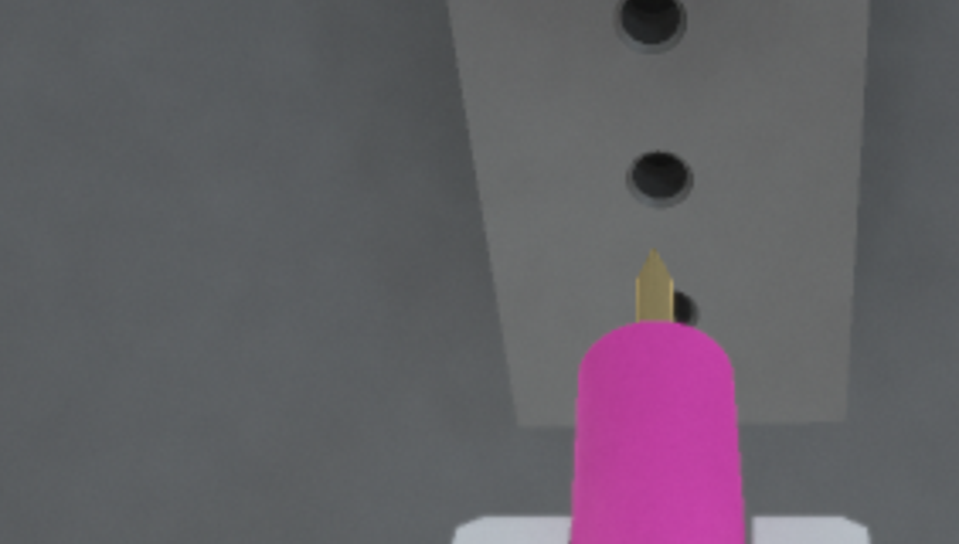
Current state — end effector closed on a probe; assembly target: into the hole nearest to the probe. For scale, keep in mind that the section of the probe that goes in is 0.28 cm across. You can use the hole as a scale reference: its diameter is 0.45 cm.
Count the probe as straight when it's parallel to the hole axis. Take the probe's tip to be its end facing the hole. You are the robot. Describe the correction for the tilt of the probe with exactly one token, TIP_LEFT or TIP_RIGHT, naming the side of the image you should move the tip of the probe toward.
TIP_RIGHT
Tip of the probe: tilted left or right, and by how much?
Left by 2°
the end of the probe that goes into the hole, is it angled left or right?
left
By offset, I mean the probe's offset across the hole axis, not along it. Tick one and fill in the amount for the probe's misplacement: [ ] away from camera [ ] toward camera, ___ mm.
Toward camera, 1.3 mm
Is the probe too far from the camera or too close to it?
Too close to the camera, by 1.3 mm.
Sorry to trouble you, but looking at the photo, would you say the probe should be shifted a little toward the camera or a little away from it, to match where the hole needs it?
away
